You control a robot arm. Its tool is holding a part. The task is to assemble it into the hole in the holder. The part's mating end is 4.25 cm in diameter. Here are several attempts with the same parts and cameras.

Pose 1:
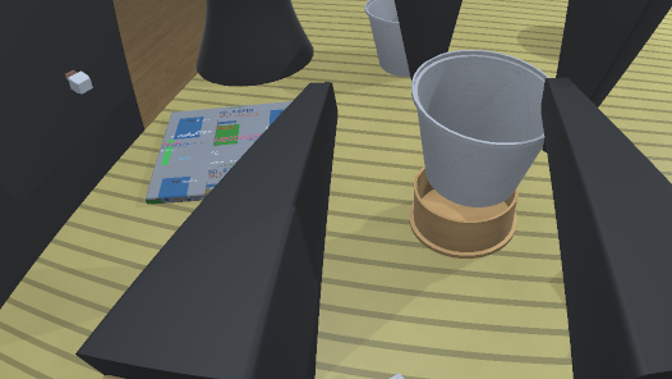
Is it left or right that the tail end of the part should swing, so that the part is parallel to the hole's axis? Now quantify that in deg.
5° left
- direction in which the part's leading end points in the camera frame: [-0.11, 0.79, 0.60]

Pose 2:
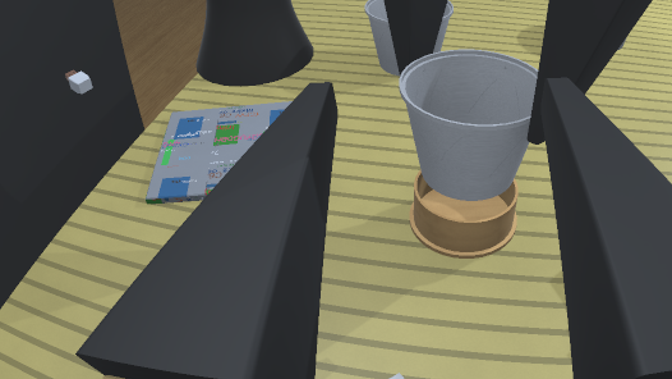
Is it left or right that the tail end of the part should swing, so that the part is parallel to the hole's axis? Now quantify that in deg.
0°
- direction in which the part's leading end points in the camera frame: [-0.04, 0.85, 0.52]

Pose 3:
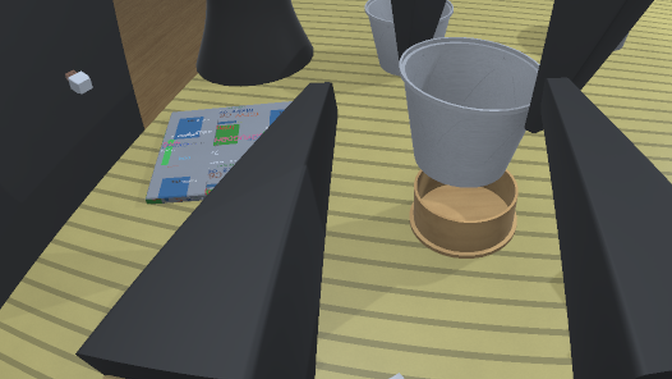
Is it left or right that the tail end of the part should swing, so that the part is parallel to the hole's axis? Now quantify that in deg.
4° left
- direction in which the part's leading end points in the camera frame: [-0.11, 0.85, 0.52]

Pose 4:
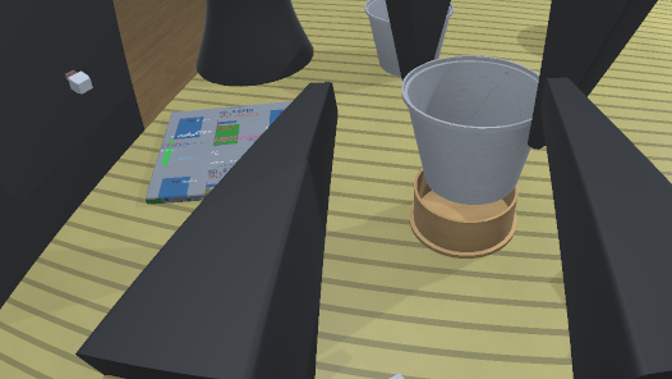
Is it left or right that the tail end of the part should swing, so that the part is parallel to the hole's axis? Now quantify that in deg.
1° right
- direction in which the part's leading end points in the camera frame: [-0.02, 0.87, 0.50]

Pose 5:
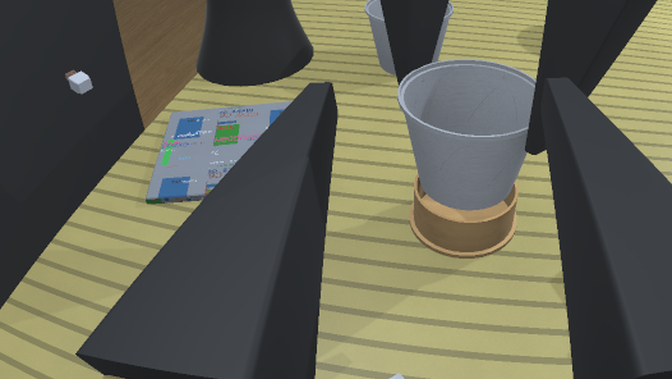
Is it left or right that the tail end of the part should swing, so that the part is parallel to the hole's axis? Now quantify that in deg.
0°
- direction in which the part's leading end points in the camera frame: [-0.04, 0.86, 0.52]

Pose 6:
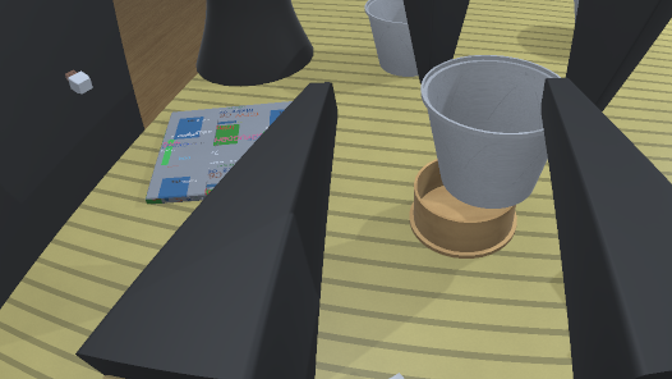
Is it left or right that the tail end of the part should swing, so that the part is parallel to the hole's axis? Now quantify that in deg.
0°
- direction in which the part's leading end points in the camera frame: [-0.04, 0.85, 0.52]

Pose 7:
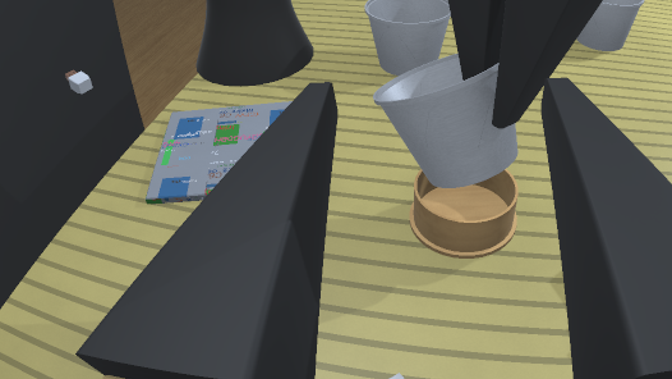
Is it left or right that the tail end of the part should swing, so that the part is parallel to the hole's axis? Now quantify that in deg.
23° right
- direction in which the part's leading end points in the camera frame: [0.33, 0.91, 0.25]

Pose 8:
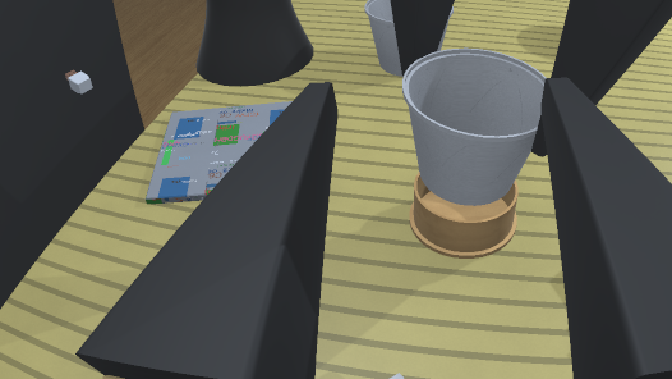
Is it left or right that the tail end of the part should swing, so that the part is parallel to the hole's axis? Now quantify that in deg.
4° left
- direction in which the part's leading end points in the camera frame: [-0.09, 0.81, 0.57]
